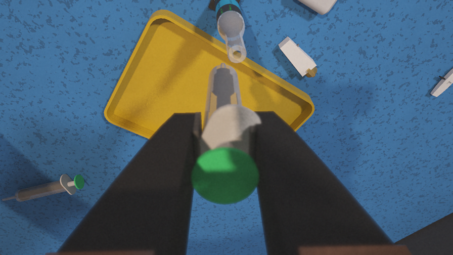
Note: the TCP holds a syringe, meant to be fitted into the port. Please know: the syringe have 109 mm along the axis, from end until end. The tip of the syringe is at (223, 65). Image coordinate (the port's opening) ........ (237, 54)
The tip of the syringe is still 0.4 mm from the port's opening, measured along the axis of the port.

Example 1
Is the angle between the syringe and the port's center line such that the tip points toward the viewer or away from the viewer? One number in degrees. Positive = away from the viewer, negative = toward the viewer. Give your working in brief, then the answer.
If it were straight, the syringe would be seen about 27° from end-on
It's seen about 16° from end-on
Its tail end leans 27 - 16 = 11° toward the viewer, so its tip points away from the viewer
=> +11
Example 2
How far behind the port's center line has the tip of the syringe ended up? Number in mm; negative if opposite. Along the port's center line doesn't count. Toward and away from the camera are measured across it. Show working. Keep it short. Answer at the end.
Tip at (223, 65), port at (237, 54)
Gap along the axis ≈ 0.4 mm
Pushed straight in, it lands at (223, 64)
Its miss has a component of 7.6 px away from the viewer
Scale that way ≈ 1.56 px/mm
Offset = 7.6 / 1.56 = 4.9 mm
=> +4.9
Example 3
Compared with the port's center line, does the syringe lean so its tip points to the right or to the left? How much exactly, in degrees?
right, 1°
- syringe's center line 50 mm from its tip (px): (223, 96)
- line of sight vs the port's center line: 26°
